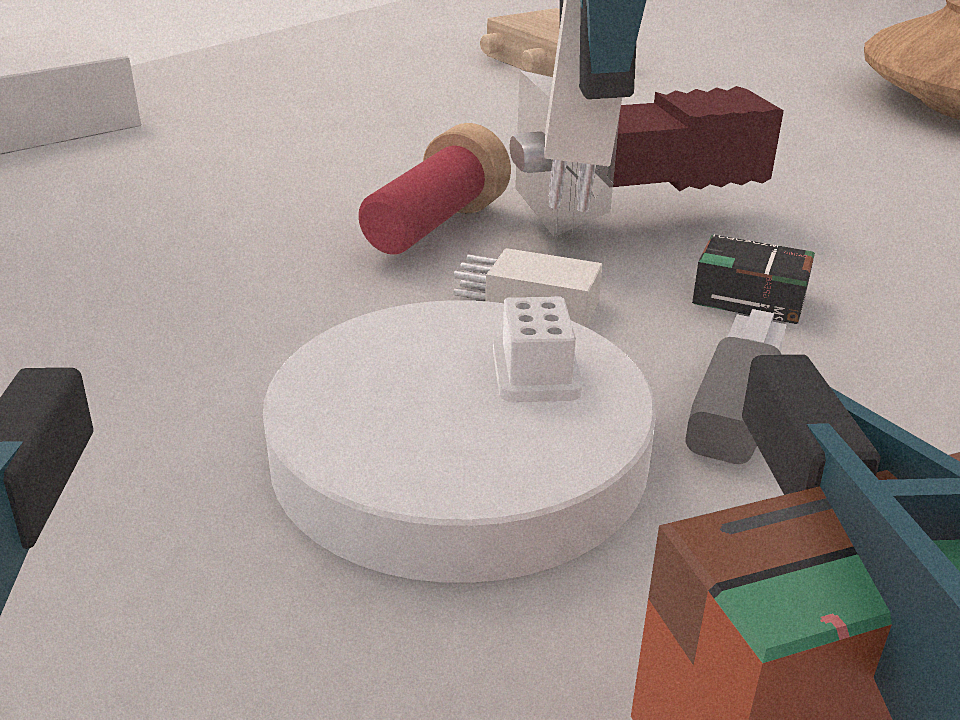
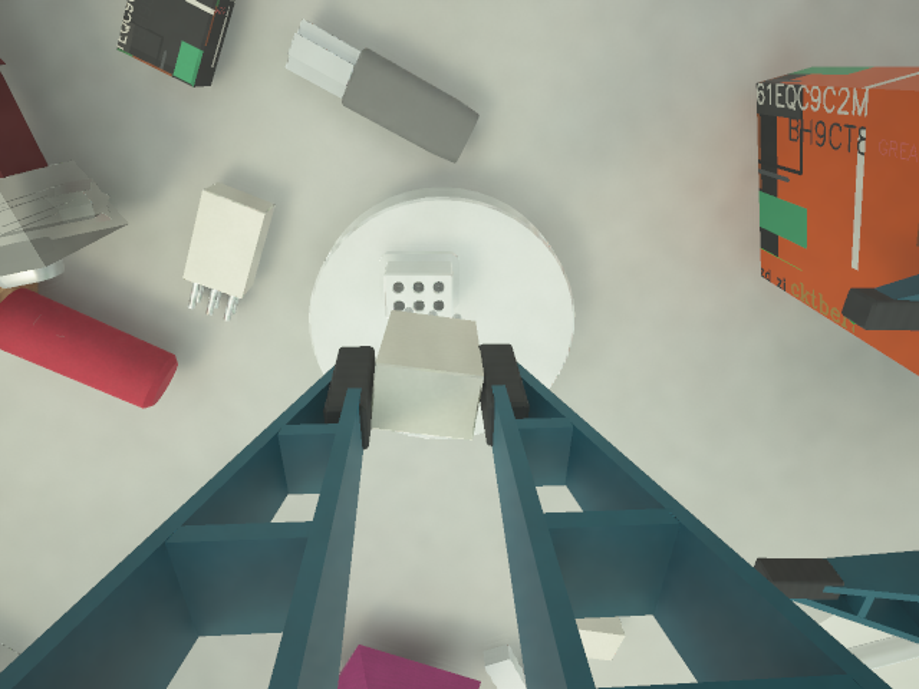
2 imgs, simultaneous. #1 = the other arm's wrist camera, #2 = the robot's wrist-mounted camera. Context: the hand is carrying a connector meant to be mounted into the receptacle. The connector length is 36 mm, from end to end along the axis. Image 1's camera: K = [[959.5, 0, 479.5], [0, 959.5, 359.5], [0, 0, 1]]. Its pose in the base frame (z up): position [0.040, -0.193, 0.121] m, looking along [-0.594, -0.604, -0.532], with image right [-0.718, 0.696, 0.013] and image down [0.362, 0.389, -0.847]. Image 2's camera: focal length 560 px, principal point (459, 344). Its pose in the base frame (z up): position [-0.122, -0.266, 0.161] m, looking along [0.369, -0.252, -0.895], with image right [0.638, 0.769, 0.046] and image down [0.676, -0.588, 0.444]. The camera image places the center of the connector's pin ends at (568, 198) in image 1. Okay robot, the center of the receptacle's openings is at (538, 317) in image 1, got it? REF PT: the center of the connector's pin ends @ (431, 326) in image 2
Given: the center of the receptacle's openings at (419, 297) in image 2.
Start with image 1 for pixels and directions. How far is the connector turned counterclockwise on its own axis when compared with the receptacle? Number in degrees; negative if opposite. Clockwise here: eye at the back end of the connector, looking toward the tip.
-8
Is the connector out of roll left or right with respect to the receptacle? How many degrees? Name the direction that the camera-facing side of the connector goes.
left, 8 deg
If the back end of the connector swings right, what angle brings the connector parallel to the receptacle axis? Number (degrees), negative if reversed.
-5
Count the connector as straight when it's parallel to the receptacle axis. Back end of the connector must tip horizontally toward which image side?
Left
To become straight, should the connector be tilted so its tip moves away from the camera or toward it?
It should be tilted so its tip moves away from the camera.
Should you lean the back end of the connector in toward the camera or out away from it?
toward
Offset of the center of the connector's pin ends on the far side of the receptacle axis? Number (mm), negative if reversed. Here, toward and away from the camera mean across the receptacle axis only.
-2.5
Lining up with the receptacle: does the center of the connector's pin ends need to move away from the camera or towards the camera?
away
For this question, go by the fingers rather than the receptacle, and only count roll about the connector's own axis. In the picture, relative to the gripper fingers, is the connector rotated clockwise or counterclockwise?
It's rotated clockwise.
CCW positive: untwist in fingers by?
+8°
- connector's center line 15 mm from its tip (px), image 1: (581, 116)
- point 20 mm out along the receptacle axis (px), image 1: (543, 223)
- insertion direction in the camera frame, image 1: [-0.01, 0.85, 0.53]
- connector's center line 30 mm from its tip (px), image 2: (426, 387)
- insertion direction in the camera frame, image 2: [-0.05, -0.44, 0.89]
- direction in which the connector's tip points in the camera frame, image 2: [-0.02, -0.36, 0.93]
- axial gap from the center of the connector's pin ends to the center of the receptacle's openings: 26.4 mm
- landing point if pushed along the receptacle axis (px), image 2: (431, 283)
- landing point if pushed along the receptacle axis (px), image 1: (559, 324)
